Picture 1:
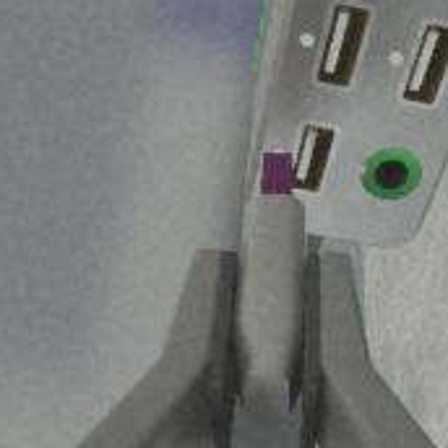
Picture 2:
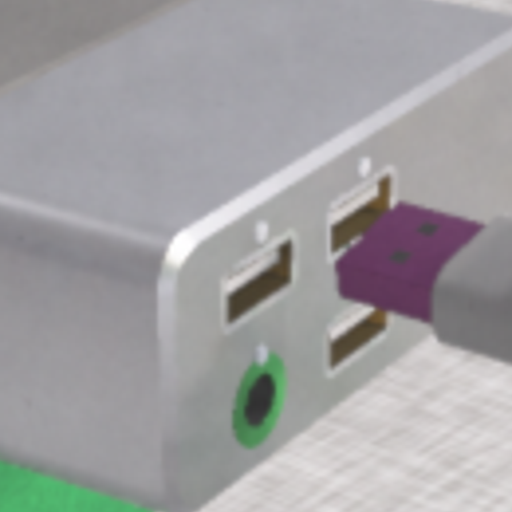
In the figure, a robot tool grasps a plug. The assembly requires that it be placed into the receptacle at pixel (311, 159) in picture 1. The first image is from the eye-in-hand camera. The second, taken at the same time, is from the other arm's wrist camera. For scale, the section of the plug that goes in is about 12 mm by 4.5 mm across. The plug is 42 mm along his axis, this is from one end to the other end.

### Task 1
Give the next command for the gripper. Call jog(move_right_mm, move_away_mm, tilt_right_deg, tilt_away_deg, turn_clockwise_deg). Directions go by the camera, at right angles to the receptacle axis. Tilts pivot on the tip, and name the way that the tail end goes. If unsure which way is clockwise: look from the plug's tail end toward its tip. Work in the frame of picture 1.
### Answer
jog(5.3, 2.9, 0, -2, 11)
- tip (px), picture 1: (278, 184)
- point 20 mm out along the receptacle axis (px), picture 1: (312, 232)
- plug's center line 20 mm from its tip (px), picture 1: (273, 272)
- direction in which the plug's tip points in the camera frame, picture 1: [0.01, -0.70, 0.72]
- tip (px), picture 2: (367, 248)
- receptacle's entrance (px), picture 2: (259, 281)
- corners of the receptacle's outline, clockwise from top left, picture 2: (225, 279), (292, 236), (291, 282), (225, 326)
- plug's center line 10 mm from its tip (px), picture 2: (452, 272)
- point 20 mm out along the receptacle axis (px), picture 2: (427, 326)
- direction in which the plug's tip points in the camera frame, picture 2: [-0.81, -0.34, 0.48]
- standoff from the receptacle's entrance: 11.8 mm
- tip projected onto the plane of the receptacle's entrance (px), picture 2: (268, 222)
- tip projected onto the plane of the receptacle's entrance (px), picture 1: (280, 143)
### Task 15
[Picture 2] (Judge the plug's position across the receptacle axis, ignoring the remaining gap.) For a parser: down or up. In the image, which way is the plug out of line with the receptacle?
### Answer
up
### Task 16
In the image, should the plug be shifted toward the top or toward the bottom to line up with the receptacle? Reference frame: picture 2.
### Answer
Toward the bottom
